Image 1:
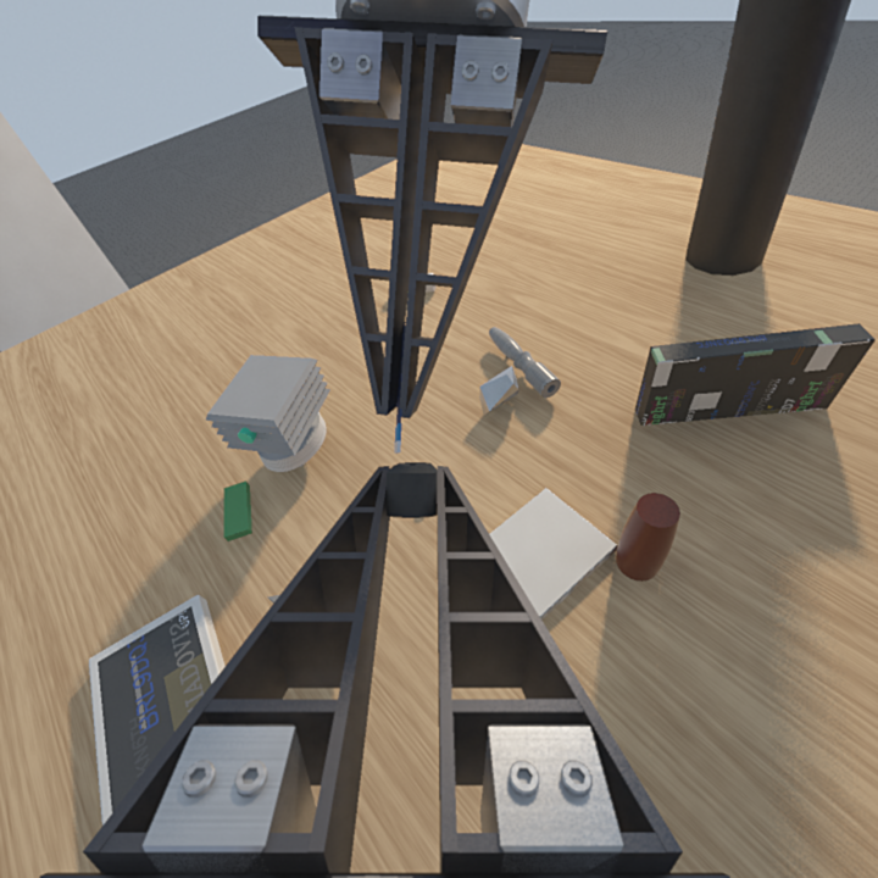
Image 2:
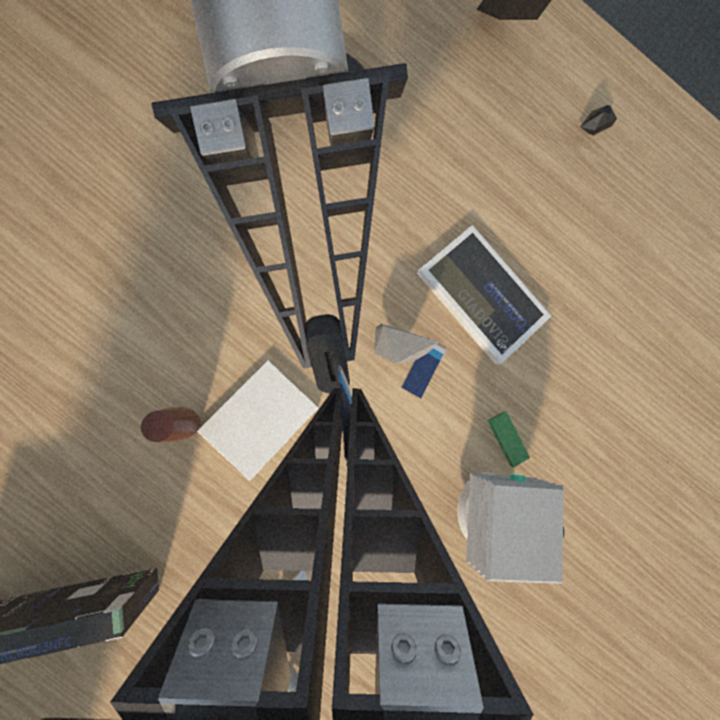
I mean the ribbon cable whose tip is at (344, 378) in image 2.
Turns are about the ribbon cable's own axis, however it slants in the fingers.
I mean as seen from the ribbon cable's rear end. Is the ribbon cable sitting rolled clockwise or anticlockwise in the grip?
anticlockwise
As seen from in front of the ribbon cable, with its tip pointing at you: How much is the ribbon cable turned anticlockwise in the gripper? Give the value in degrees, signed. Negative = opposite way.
-13.4
